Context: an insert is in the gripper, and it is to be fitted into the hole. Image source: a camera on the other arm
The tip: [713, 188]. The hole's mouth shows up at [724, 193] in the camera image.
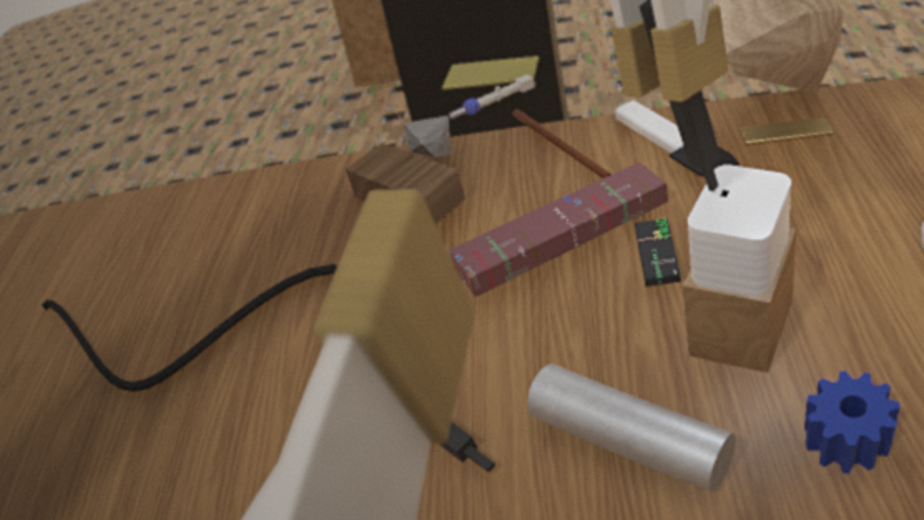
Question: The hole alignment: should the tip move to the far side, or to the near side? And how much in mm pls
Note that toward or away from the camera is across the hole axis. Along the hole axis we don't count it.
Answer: 0.8 mm to the far side
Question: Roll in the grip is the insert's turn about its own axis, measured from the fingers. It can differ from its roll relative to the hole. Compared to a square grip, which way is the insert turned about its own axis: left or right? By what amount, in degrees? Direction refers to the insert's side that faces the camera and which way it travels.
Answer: Unclear from this view: probably between 12.0° left and 47.0° right. I'd look again from closer, or from another side.
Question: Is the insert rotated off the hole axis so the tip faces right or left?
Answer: Right
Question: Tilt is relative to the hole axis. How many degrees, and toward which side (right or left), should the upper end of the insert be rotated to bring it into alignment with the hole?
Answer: 12.0° to the right
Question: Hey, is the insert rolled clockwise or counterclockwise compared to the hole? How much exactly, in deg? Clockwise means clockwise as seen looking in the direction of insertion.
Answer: Can't tell exactly from this view: somewhere between 53.0° clockwise and 6.0° counterclockwise. A closer look or another angle would help.
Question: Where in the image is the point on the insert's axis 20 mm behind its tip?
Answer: [699, 142]
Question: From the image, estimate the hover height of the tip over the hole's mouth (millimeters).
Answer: 3.1
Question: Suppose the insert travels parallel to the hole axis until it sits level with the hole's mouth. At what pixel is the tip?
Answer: [714, 195]
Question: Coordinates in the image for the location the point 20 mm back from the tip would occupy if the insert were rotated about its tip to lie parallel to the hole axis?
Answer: [712, 140]
